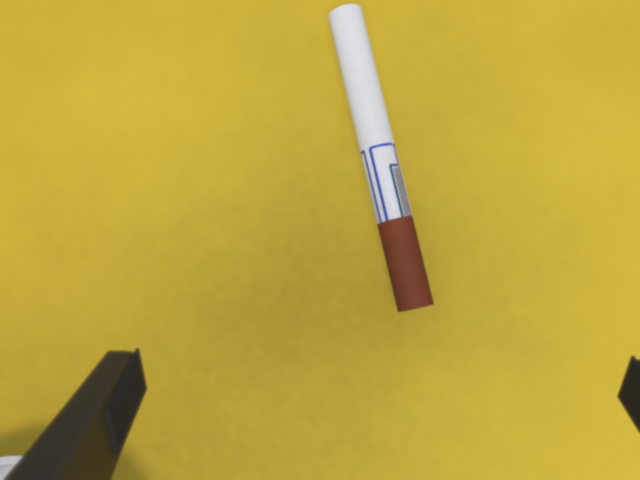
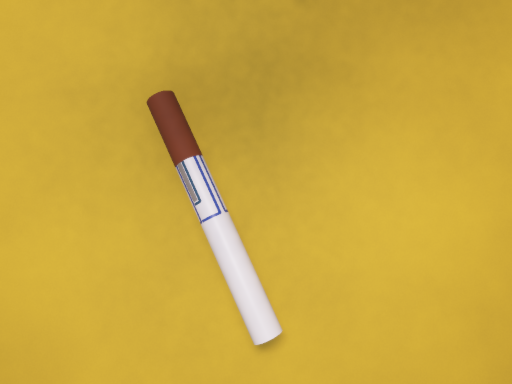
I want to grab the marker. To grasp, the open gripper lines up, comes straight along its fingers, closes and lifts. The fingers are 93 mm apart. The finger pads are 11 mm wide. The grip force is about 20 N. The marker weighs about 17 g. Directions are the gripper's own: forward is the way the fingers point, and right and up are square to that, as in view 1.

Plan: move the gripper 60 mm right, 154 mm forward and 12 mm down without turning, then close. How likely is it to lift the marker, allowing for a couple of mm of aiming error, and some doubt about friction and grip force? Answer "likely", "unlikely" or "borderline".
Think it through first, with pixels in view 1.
Open fingertips: (384, 155) and (595, 156)
Their height above the table: 13 mm
Way in: a finger hits the marker at (384, 170).
Answer: unlikely

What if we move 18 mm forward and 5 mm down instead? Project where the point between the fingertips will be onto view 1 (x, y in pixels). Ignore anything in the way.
(374, 333)

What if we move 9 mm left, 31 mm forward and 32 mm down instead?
(335, 383)

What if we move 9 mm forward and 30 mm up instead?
(386, 215)

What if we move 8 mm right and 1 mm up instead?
(424, 368)

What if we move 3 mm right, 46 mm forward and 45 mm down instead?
(371, 381)

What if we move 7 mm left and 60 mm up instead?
(355, 50)

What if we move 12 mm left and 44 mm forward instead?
(322, 257)
